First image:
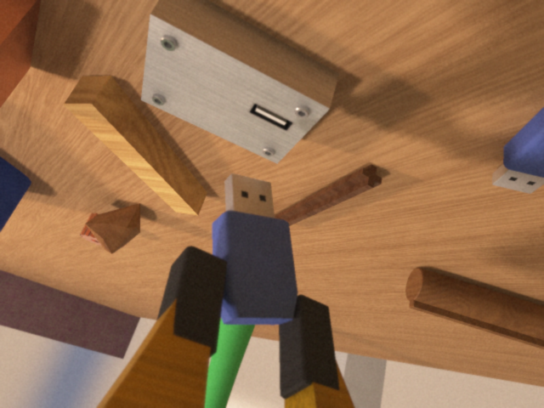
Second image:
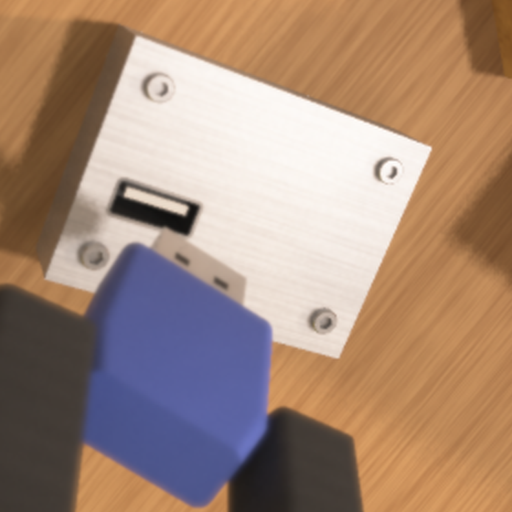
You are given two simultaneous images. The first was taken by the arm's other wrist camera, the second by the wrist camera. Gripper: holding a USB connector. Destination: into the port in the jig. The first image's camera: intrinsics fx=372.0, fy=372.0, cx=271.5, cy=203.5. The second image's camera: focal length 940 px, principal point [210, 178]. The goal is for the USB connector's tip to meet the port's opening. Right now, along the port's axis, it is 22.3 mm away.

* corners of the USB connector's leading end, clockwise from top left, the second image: [164, 225], [248, 277], [228, 305], [145, 254]
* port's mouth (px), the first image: [271, 117]
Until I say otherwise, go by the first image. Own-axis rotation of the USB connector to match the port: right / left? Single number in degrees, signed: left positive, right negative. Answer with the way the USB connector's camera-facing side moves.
10
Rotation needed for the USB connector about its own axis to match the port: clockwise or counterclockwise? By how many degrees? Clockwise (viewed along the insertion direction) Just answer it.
10 degrees counterclockwise
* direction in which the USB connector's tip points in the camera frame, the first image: [-0.10, -0.88, 0.46]
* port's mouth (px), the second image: [155, 208]
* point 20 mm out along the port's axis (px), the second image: [190, 258]
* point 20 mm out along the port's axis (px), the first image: [251, 174]
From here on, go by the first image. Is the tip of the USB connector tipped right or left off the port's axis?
left
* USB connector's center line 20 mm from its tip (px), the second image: [175, 346]
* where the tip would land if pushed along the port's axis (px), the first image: [270, 117]
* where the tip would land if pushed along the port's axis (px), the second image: [156, 209]
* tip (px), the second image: [196, 266]
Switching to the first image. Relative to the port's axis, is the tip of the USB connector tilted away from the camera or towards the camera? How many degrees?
7 degrees away
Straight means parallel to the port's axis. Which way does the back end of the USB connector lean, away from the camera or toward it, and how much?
Toward the camera, 7 degrees.
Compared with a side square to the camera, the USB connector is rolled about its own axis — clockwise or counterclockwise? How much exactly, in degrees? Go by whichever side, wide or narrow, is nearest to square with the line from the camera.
31 degrees clockwise
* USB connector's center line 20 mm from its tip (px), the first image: [253, 251]
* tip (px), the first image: [248, 181]
